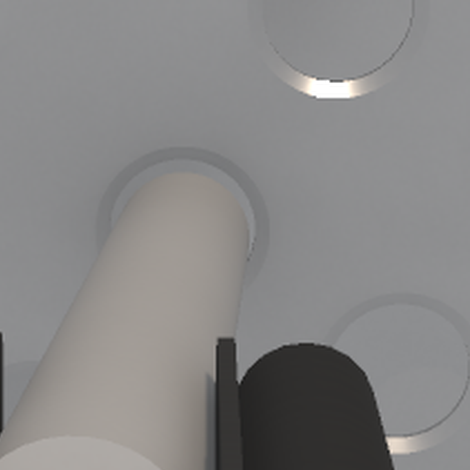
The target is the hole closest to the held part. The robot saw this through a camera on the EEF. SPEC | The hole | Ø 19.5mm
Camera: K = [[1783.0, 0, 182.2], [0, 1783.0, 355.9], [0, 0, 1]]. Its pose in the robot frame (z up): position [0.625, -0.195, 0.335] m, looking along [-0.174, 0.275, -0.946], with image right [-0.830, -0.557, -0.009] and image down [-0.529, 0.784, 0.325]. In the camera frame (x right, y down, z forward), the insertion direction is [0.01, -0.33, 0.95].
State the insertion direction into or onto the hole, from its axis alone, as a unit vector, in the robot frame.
[0.00, 0.00, -1.00]

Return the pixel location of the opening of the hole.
(182, 232)

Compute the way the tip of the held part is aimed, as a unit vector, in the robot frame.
[-0.09, 0.02, -1.00]

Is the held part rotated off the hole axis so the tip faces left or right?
right

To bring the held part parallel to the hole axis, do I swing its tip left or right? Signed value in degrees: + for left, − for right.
+3

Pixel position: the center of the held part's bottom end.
(183, 236)

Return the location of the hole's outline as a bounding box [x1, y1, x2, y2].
[109, 161, 255, 302]

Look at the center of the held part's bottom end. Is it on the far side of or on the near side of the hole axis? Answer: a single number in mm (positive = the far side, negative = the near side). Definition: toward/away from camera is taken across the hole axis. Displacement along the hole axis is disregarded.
0.0

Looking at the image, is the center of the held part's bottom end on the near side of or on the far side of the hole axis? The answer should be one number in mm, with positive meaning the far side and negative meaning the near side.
0.0

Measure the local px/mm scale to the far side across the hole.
7.3

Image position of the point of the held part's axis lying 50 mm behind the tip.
(152, 329)

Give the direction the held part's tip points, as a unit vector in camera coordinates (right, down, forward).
[0.07, -0.26, 0.96]

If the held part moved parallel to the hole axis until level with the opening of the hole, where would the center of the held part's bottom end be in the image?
(183, 233)

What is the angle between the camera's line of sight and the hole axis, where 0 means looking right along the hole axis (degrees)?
15°

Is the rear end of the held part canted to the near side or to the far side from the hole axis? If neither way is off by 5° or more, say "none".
none

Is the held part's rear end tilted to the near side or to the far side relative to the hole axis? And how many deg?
near side, 4°

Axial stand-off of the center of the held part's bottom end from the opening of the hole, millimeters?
1.9 mm

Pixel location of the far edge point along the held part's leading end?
(181, 294)
